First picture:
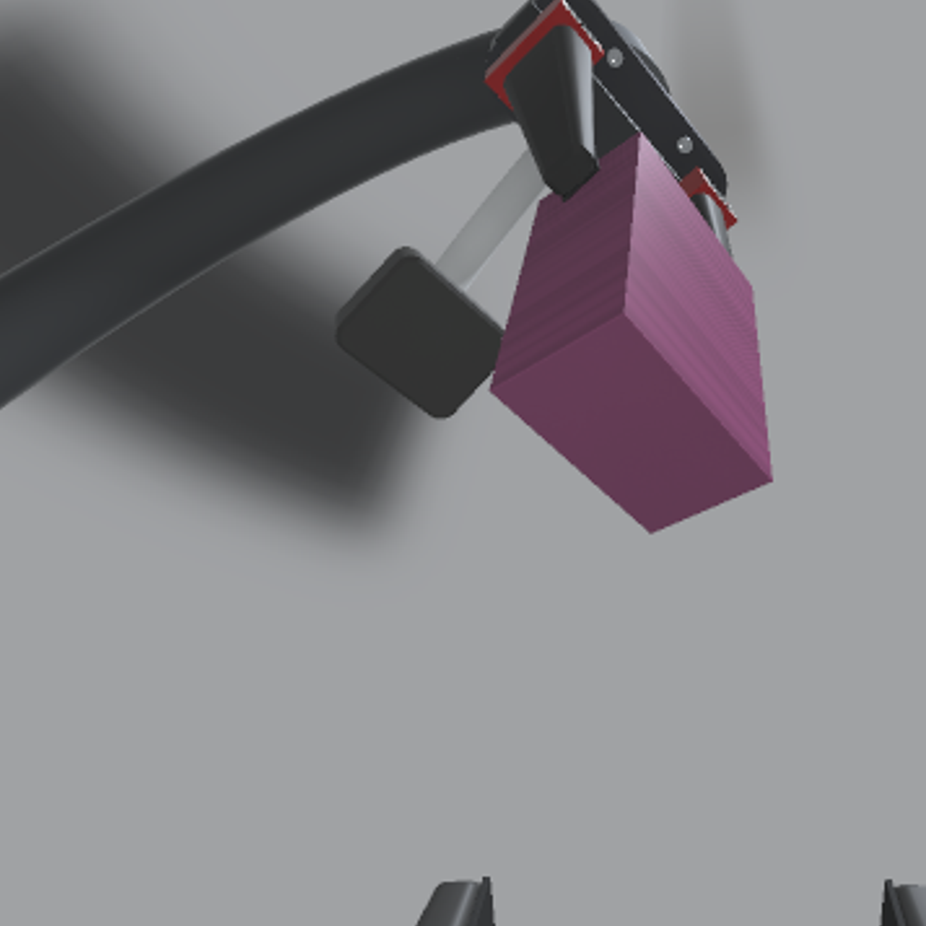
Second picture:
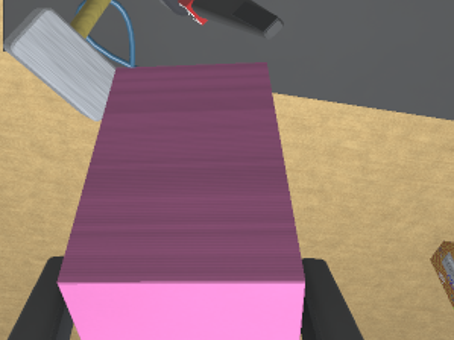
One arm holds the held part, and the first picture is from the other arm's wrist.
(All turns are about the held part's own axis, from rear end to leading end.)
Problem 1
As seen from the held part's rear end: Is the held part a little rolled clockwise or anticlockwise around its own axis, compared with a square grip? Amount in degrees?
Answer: 5° anticlockwise
